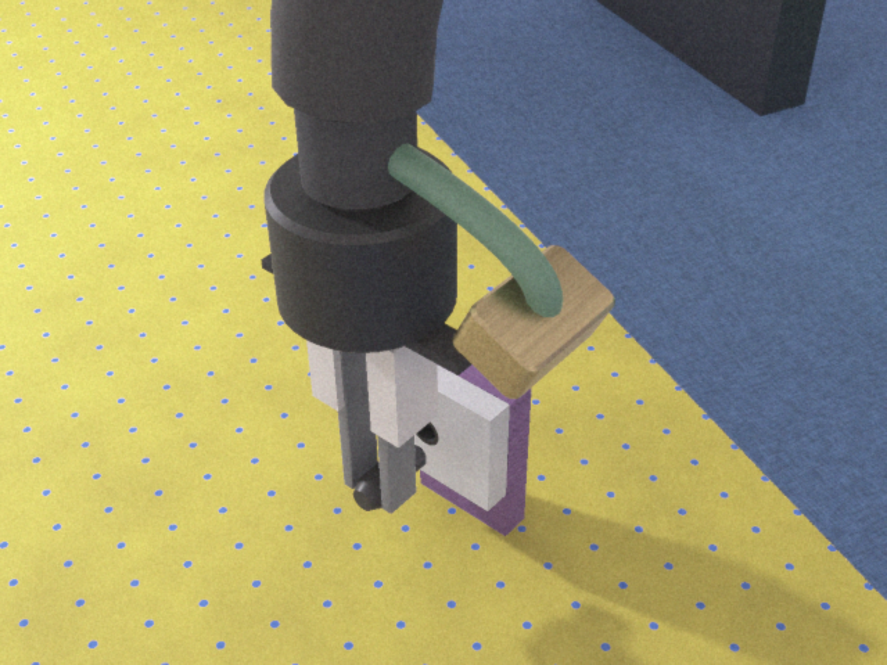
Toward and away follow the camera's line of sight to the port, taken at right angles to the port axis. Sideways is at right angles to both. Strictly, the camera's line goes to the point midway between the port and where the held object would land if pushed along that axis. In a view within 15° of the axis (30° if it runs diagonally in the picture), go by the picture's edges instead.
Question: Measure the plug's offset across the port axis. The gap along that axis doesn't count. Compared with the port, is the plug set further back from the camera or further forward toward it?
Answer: Further forward

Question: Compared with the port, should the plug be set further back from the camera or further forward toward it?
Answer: Further back

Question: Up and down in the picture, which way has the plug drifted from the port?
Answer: Down
